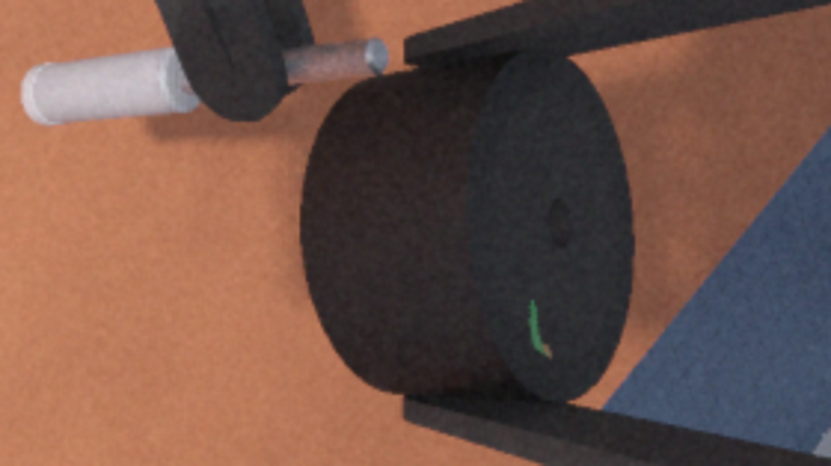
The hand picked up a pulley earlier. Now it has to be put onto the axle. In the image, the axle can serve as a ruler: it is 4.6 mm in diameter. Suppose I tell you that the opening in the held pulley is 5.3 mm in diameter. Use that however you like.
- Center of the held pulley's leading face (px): [395, 233]
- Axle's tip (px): [380, 55]
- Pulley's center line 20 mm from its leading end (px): [551, 224]
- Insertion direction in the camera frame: [-0.74, 0.01, 0.68]
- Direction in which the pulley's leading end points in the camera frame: [-0.74, 0.07, 0.67]
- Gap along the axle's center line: 2.1 mm
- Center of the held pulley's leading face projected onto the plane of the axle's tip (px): [381, 233]
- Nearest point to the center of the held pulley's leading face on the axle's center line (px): [395, 54]
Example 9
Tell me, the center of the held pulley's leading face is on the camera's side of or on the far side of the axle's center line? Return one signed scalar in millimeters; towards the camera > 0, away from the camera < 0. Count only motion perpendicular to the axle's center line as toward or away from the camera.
1.6
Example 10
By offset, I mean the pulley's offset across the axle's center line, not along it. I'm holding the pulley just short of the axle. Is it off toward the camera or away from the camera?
It's off toward the camera.
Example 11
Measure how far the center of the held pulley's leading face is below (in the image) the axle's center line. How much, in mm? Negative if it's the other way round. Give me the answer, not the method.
21.2
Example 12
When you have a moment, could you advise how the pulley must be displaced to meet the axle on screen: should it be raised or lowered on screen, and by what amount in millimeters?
Raised, 21.2 mm
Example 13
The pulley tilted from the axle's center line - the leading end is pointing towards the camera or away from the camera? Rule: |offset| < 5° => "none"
none
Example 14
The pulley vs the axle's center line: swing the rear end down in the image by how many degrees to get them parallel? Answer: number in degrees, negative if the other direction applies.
3
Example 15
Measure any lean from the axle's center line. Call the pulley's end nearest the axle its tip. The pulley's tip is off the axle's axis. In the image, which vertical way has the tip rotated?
Down
